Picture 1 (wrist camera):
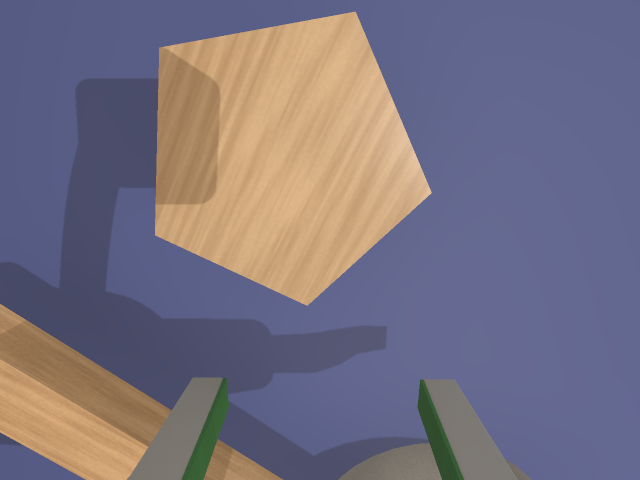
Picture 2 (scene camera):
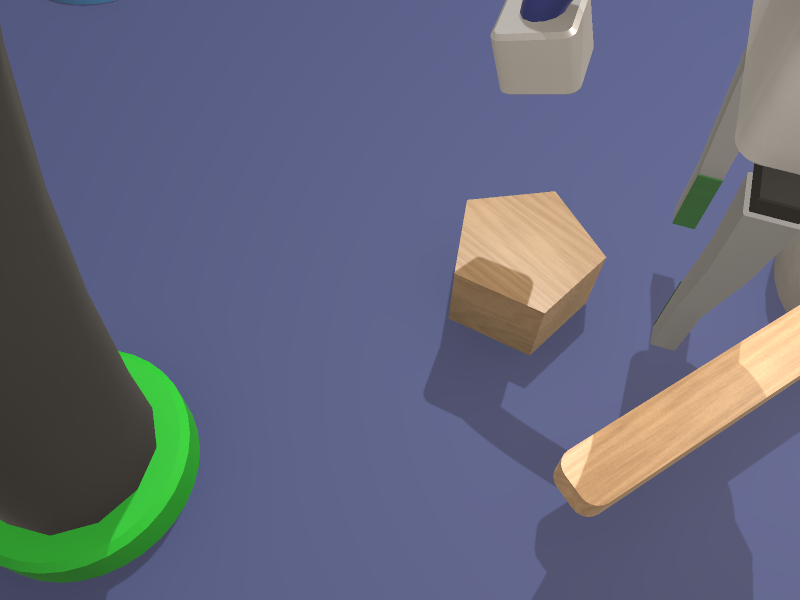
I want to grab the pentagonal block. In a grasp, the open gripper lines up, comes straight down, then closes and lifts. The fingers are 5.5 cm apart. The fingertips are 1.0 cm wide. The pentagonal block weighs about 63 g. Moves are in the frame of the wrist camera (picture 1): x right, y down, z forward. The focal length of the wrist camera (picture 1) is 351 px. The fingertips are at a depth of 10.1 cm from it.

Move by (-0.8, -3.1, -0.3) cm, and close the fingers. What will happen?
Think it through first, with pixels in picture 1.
Open fingertips: (196, 287) and (392, 288)
Their height above the table: 2.7 cm
Way in: clear.
The fingers overlap it by 1.0 cm from their tips.
They only catch its edge, so the first finger pushes it aside.
Answer: A finger catches its edge, and pushes it aside.

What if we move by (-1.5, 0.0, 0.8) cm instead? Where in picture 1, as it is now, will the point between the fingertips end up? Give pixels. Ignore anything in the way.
(274, 382)

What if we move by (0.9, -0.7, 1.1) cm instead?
(350, 356)

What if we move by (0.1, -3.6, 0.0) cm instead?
(325, 267)

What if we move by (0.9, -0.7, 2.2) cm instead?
(348, 347)

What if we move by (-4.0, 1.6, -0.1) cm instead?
(184, 451)

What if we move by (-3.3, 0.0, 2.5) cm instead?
(231, 362)

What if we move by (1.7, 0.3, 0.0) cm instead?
(380, 402)
